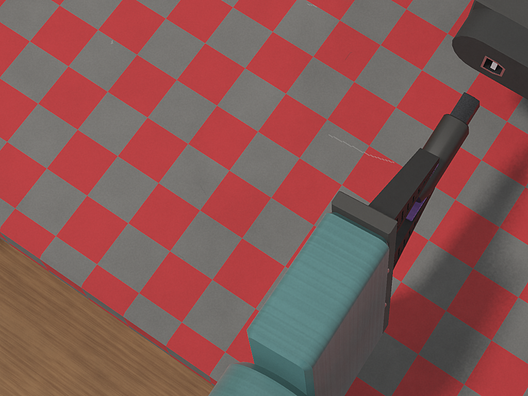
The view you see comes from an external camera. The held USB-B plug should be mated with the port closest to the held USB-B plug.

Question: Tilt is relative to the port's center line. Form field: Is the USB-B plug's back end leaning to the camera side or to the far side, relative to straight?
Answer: The back end leans 7° to the far side.
